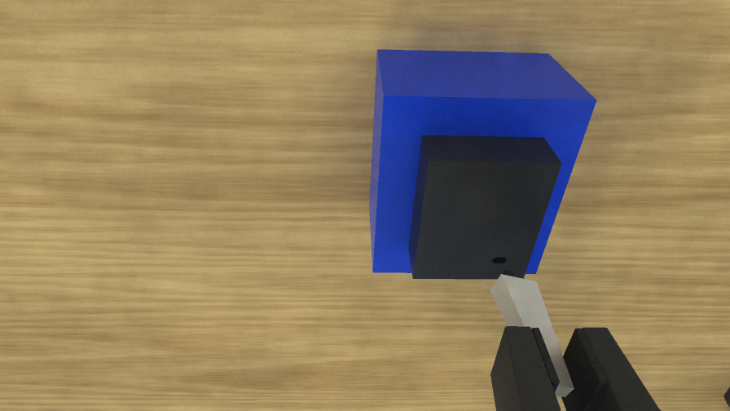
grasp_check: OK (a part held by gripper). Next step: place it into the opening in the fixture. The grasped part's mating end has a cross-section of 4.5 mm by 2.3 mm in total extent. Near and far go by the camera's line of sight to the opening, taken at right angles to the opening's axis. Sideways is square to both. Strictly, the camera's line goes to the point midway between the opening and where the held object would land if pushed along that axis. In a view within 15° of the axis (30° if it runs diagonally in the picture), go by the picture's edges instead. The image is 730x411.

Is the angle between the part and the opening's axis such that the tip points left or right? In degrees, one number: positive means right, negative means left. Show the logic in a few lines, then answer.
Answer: Tip at (506, 271)
30 mm back along its center line: (539, 348)
If it were straight, that would be at (535, 347)
The difference has a component of 3.2 px right
At about 3.7 px/mm, that's 3.2 / 3.7 = 0.9 mm
Its back end leans asin(0.9 / 30) = 2° that way, so its tip points left
So: -2
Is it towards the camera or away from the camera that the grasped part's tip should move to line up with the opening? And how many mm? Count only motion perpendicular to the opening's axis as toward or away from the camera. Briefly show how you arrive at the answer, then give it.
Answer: Tip at (506, 271), opening at (499, 260)
Gap along the axis ≈ 10.0 mm
Pushed straight in, it lands at (499, 250)
Its miss has a component of 9.3 px towards the camera
Scale that way ≈ 2.04 px/mm
Offset = 9.3 / 2.04 = 4.6 mm
So: 4.6 mm away
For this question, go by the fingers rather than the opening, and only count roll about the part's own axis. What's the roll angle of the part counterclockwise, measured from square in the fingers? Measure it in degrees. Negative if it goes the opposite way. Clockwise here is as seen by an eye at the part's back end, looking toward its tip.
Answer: -18
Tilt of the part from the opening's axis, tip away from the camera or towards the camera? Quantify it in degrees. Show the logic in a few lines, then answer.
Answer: If it were straight, the part would be seen about 47° from end-on
It's seen about 50° from end-on
Its back end leans 50 - 47 = 3° away from the camera, so its tip points towards the camera
So: 3° towards
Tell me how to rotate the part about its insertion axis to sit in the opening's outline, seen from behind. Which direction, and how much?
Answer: Counterclockwise, 17 degrees
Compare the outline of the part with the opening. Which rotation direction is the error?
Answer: Clockwise
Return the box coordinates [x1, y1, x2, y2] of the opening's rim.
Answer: [492, 257, 506, 263]
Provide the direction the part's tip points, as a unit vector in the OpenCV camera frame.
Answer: [-0.06, -0.61, 0.79]
